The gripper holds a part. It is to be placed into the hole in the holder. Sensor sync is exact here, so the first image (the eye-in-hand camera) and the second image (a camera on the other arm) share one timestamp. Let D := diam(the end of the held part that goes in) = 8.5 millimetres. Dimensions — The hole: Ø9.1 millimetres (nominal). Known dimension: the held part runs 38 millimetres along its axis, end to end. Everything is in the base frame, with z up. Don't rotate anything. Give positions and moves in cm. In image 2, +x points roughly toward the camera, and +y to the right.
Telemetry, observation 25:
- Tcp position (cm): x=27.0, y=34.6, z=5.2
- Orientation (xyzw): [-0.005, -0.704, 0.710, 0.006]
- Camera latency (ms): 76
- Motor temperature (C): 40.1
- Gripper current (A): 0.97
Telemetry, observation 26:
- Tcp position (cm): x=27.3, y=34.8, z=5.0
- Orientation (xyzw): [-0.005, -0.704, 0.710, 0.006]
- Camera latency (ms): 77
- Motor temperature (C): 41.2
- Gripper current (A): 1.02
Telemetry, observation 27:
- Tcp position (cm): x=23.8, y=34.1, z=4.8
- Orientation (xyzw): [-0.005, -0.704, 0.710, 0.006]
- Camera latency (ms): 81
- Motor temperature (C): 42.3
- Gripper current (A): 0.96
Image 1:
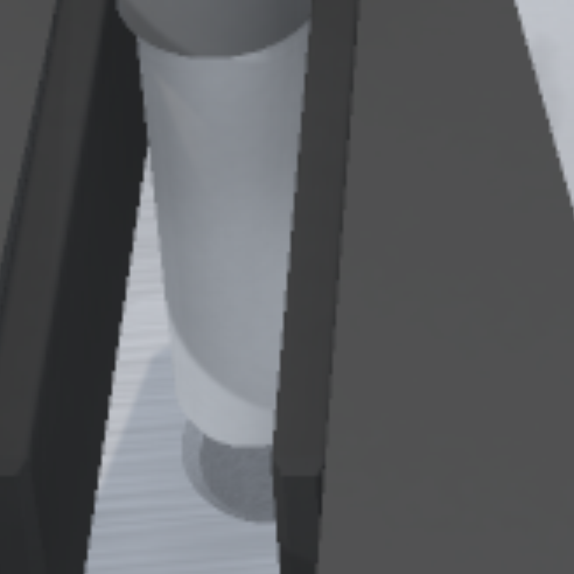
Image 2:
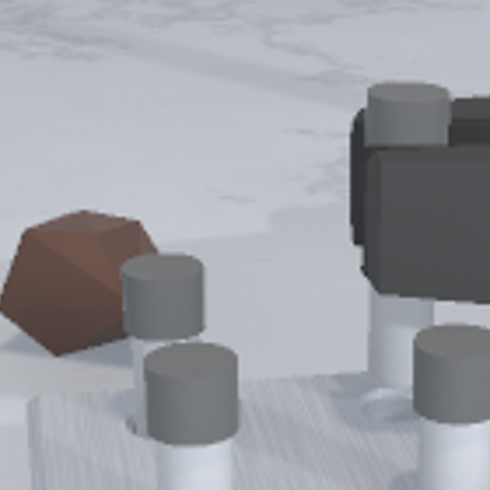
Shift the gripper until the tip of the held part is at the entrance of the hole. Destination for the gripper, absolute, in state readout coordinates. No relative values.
x=23.7, y=34.1, z=4.3
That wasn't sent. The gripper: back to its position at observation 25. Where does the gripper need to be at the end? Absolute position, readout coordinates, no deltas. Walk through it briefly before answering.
Now at x=23.8, y=34.1, z=4.8
Move by x=3.2, y=0.5, z=0.4
x: 23.8 + 3.2 = 27.0
y: 34.1 + 0.5 = 34.6
z: 4.8 + 0.4 = 5.2
Answer: x=27.0, y=34.6, z=5.2
